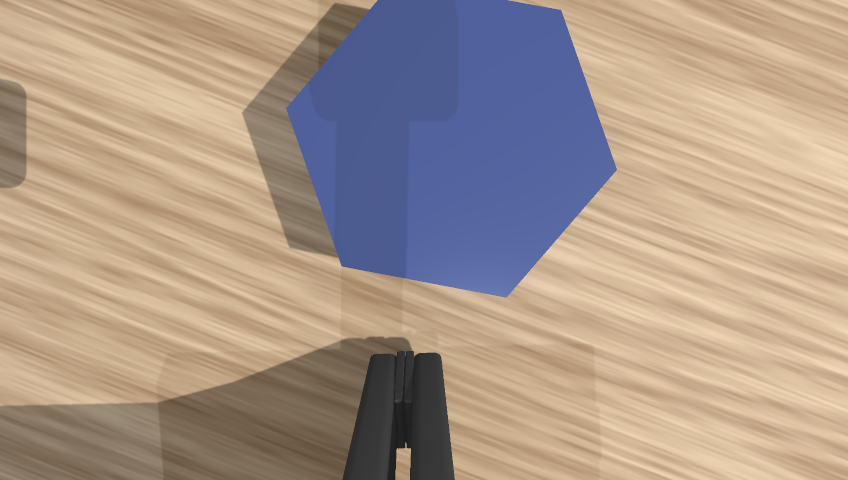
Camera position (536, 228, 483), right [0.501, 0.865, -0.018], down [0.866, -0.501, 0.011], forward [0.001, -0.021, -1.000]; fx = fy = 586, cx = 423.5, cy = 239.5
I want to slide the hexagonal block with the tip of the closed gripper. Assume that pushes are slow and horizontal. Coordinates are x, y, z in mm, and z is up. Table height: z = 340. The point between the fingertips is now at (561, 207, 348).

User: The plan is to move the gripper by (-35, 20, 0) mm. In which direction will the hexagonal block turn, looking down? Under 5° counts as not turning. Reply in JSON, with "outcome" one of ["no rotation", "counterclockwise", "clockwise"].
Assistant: {"outcome": "clockwise"}

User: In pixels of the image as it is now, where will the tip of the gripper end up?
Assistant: (404, 199)

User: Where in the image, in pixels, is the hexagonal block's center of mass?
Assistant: (449, 147)

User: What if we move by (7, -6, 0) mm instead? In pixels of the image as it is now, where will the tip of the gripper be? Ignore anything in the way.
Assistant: (399, 411)
